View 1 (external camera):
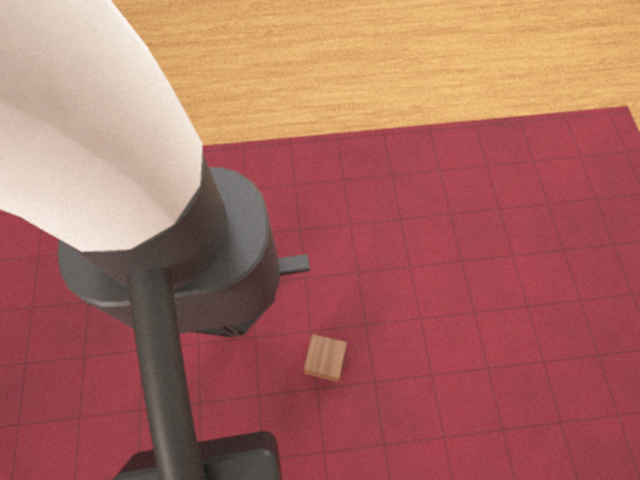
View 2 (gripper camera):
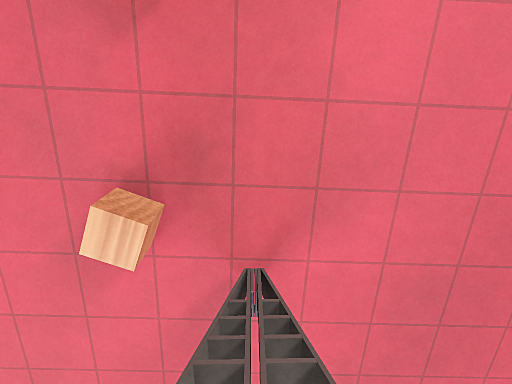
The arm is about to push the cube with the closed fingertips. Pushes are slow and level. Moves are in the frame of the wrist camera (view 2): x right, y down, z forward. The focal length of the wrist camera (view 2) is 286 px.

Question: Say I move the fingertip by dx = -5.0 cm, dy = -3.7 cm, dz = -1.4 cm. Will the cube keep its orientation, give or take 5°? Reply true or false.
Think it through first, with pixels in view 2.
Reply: The push goes from (254, 280) to (151, 212).
In view 2, it goes mostly left.
The center of mass is at (124, 227). Projected to the push's height, it's at (129, 223).
The push's line passes above the center of mass.
Pushing left, above the center of mass, turns it counterclockwise.
Answer: false

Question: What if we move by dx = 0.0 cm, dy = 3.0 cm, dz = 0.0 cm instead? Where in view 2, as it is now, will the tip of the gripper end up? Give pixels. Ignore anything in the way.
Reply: (254, 335)

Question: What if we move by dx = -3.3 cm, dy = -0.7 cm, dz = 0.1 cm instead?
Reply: (192, 267)
